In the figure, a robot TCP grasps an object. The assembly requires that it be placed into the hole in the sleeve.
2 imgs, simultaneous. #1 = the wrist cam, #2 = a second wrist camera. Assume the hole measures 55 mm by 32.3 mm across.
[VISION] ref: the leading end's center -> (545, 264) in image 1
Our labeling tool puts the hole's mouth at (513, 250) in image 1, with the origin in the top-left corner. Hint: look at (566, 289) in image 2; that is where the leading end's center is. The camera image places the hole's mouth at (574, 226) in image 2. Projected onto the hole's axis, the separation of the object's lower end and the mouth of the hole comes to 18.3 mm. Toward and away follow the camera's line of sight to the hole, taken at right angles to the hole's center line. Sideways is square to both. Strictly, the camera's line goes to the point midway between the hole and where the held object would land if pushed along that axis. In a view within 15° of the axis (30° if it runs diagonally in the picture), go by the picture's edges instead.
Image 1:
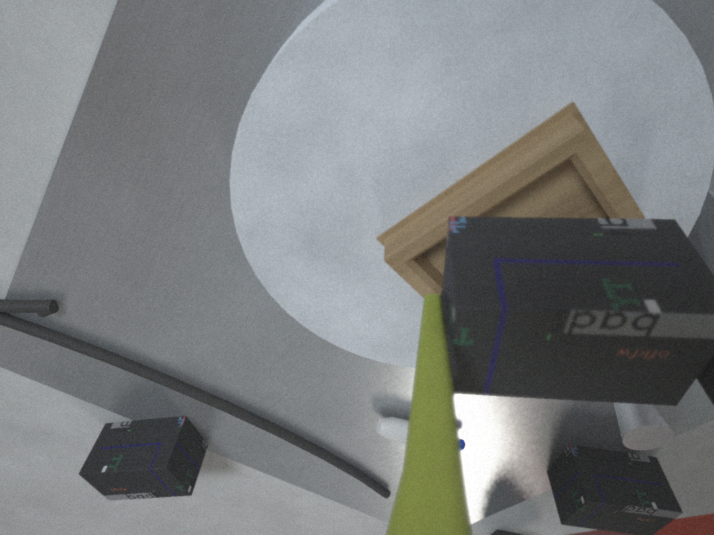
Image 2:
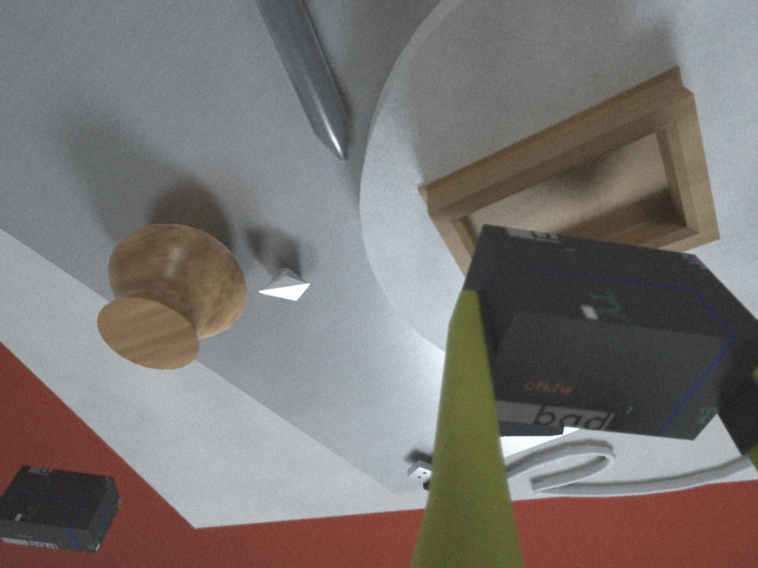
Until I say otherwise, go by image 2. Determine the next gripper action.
Tilt the object's rear end 4° to the left, pivoting on its leading end. Turn it 39° anticlockwise, as seen from its rear end. Shift the object 0.82 cm to the right and 0.46 cm nearer to the camera. Then push it straight in.
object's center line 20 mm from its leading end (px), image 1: (561, 318)
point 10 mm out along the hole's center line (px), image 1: (520, 270)
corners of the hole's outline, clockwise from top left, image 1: (412, 263), (572, 162), (622, 236), (468, 317)
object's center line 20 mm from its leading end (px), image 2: (593, 342)
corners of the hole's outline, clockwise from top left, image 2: (459, 222), (668, 131), (690, 230), (501, 299)
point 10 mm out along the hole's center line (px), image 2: (583, 246)
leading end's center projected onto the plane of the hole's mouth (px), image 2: (550, 249)
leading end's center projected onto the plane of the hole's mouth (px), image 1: (529, 226)

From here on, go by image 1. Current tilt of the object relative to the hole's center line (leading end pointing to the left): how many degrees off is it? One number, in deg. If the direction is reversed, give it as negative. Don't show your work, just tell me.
-4

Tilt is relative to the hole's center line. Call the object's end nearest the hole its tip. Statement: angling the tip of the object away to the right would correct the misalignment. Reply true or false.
false

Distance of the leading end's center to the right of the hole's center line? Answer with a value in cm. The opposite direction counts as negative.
0.68

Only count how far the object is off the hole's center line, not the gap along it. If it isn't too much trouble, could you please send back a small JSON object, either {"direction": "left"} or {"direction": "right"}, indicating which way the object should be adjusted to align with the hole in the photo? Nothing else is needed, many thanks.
{"direction": "left"}
